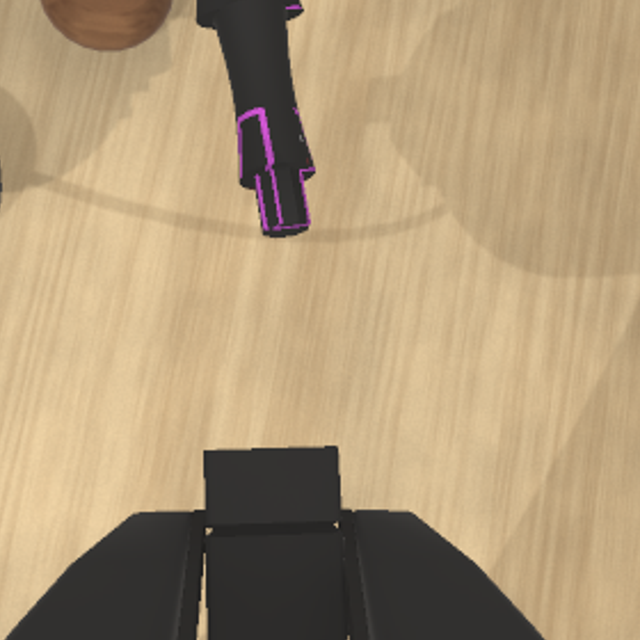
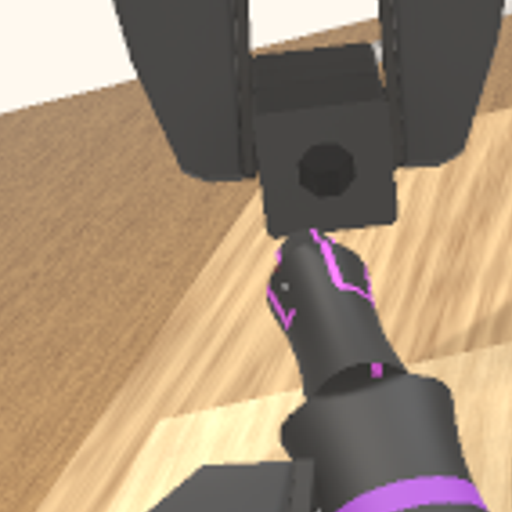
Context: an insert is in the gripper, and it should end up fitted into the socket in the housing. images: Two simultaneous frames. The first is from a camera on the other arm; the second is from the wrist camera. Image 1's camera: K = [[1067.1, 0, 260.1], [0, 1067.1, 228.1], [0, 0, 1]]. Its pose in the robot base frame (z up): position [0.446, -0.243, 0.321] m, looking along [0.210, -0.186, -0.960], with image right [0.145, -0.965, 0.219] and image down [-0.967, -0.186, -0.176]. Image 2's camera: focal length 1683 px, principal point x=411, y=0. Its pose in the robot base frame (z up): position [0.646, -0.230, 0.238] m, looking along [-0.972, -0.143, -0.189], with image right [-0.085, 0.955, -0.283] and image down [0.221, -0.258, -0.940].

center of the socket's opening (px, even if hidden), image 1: x=268, y=454
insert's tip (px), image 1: x=286, y=230
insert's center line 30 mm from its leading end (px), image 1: x=253, y=36
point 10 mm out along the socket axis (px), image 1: x=266, y=379
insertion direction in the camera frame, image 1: [0.03, 0.95, -0.30]
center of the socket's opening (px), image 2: x=326, y=170
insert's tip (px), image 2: x=306, y=256
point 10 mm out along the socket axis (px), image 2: x=331, y=203
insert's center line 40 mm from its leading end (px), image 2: x=381, y=456
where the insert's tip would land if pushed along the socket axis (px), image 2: x=296, y=150
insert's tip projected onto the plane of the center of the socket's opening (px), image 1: x=296, y=451

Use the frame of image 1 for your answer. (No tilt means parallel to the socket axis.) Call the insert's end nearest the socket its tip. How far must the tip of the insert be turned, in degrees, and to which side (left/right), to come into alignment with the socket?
7 degrees, left

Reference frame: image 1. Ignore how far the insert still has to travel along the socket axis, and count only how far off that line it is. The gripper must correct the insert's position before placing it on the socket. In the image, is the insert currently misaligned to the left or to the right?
To the right

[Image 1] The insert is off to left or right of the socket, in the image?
Right

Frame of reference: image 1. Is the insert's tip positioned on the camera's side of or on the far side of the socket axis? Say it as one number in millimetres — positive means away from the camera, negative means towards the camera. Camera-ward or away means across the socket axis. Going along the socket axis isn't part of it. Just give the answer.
-2.9

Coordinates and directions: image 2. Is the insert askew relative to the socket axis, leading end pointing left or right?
left

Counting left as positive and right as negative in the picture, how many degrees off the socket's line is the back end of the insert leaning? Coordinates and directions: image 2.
-7°
